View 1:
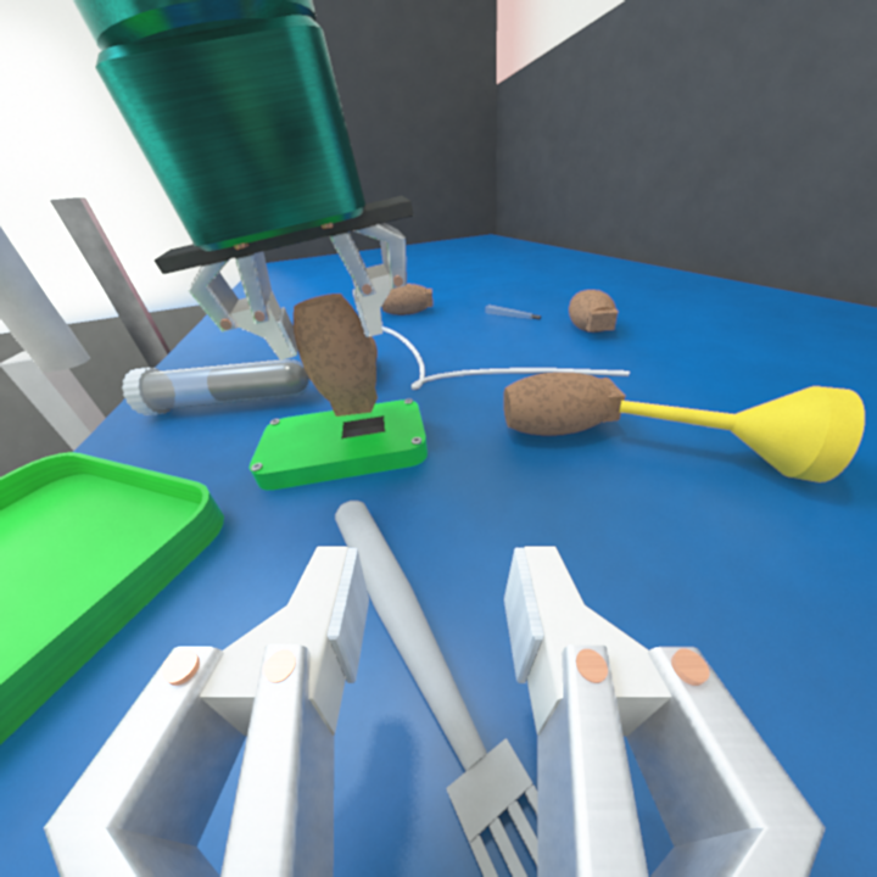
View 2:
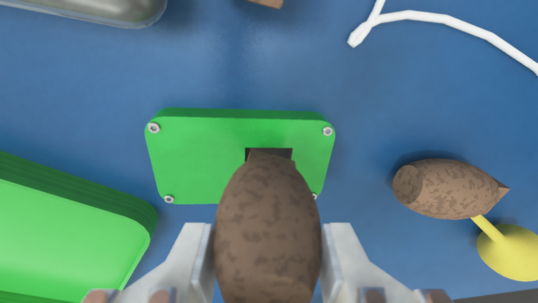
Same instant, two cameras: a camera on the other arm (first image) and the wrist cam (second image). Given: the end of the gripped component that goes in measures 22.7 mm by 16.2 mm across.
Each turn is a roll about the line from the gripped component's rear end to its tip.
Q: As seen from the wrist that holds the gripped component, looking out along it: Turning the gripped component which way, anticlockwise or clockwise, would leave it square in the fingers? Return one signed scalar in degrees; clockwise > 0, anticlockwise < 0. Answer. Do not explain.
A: -18
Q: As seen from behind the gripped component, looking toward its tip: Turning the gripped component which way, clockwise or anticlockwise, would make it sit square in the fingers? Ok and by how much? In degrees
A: Anticlockwise, 18°
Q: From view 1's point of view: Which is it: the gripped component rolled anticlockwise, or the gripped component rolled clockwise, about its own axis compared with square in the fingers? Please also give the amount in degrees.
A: Clockwise, 18°
